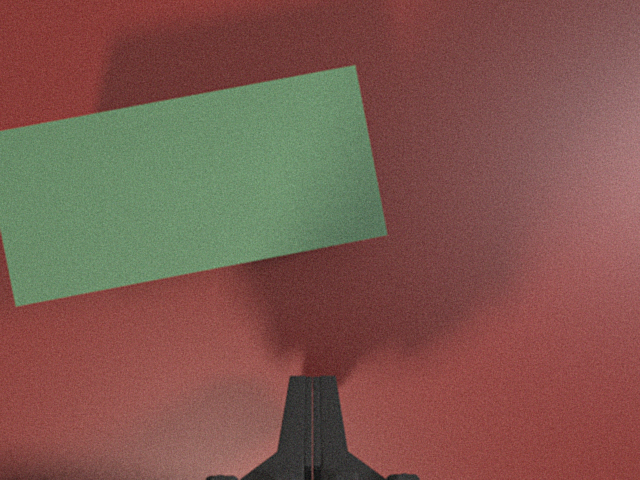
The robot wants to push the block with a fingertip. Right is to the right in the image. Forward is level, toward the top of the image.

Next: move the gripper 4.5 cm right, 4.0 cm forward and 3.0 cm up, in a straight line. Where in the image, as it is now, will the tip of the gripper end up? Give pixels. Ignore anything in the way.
(484, 289)

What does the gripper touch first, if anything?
Nothing

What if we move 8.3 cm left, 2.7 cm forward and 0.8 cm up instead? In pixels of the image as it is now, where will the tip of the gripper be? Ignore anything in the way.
(43, 324)
